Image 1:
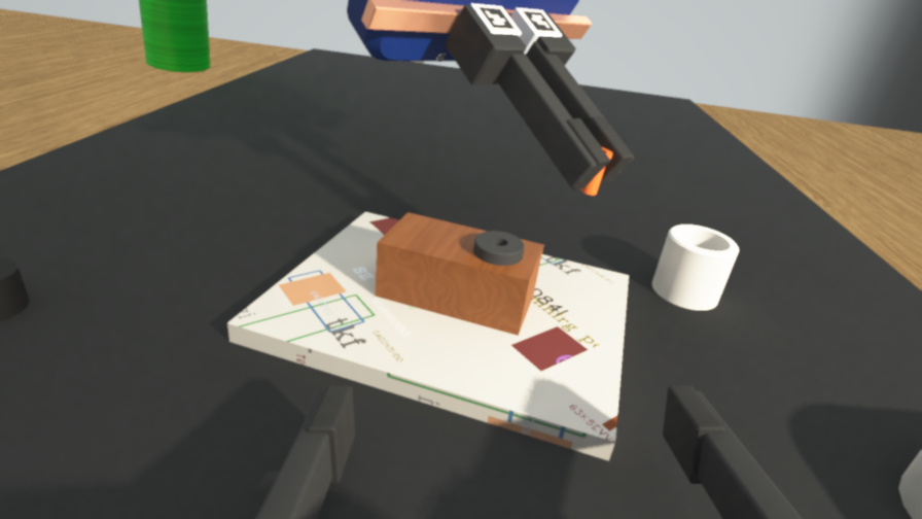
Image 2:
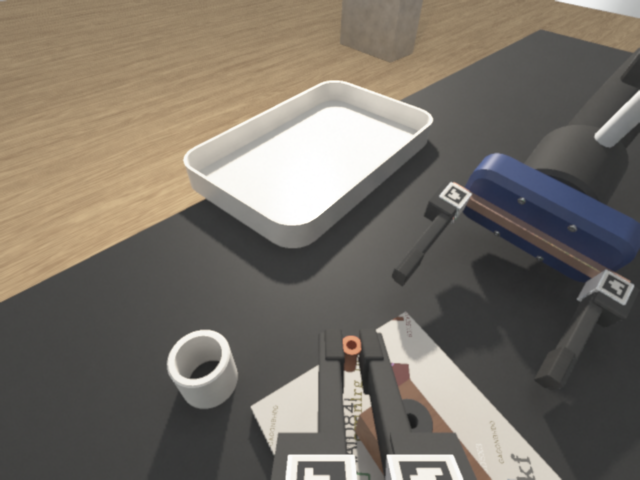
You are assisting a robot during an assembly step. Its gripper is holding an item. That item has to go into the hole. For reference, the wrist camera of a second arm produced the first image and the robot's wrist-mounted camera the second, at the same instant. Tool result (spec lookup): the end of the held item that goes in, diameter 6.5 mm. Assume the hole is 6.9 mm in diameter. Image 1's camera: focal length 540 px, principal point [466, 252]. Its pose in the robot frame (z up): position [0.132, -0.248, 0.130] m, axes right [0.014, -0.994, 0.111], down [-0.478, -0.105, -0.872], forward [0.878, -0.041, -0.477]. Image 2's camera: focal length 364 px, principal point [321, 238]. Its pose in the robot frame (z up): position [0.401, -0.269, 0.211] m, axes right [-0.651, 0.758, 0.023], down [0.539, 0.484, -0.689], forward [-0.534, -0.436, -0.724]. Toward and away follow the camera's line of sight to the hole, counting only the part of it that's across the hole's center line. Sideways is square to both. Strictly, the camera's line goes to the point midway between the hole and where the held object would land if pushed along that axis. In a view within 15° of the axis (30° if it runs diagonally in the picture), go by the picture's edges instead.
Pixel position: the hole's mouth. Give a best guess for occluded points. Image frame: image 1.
[499, 241]
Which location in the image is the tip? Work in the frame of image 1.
[588, 191]
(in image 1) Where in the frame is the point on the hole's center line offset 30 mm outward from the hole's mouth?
[510, 172]
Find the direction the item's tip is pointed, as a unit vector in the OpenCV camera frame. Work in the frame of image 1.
[-0.18, 0.84, 0.51]
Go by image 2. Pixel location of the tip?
[349, 365]
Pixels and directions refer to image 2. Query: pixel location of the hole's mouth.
[411, 420]
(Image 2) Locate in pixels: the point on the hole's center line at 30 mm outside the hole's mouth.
[425, 396]
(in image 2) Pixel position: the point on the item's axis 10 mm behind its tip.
[350, 354]
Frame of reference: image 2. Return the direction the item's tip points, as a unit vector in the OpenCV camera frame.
[0.00, 0.74, 0.67]
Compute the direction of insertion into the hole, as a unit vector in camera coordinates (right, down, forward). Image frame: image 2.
[-0.02, 0.69, 0.72]
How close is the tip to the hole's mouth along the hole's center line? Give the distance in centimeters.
2.3 cm
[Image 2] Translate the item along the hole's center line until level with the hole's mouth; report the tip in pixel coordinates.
[345, 386]
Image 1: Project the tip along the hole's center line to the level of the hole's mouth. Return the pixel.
[576, 241]
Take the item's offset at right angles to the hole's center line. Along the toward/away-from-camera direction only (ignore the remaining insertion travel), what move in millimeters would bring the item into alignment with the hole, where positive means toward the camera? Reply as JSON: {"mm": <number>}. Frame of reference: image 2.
{"mm": 1}
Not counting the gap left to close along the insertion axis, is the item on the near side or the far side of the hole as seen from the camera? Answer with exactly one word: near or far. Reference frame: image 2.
far
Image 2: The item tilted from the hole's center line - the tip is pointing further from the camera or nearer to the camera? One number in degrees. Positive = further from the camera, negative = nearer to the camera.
-3
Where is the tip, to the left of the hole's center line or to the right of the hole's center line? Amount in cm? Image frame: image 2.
3.4 cm left
